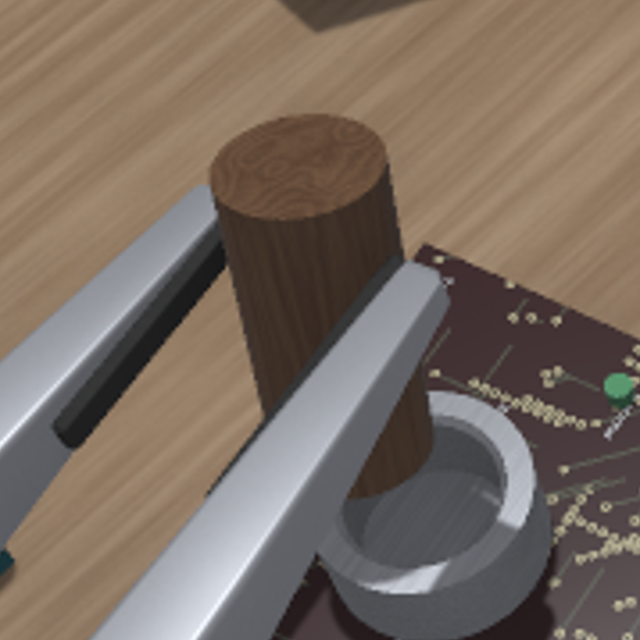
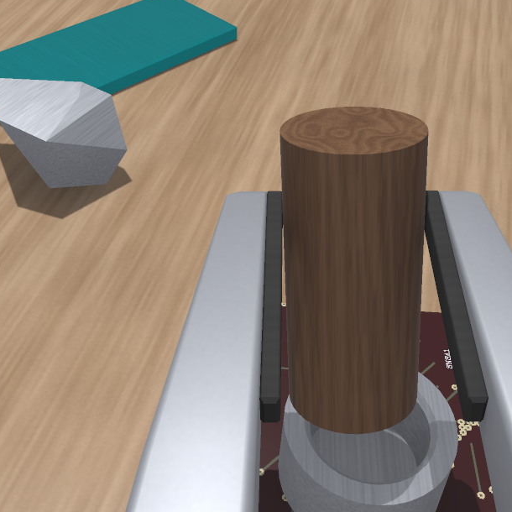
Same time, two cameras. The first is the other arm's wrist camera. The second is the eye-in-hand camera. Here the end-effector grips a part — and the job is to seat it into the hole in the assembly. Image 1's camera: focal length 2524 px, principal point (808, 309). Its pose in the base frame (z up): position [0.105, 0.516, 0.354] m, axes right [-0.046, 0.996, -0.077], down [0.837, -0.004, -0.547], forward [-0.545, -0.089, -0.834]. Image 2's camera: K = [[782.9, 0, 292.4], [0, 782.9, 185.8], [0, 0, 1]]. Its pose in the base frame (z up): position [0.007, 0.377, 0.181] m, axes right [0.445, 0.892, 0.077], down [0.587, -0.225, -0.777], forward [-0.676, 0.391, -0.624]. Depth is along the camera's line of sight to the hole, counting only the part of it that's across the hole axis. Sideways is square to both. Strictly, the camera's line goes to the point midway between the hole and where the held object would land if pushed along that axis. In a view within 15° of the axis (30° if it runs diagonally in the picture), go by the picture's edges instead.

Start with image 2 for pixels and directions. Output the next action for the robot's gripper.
Tilt the part's rear end 10° to the right and 14° nearer to the camera, pivoting on its lower end. Shift the part 4.2 mm to the right and 4.1 mm further from the camera. Then push it straight in.
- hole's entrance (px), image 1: (419, 490)
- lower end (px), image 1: (354, 444)
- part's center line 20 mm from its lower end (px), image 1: (330, 327)
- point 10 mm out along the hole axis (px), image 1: (403, 452)
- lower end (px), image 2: (352, 390)
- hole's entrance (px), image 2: (370, 422)
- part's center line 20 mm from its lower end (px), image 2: (353, 284)
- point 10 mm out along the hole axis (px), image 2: (379, 388)
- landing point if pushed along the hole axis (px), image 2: (343, 436)
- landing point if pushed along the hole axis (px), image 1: (375, 492)
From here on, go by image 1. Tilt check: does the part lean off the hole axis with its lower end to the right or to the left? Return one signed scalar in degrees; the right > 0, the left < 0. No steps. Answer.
-9
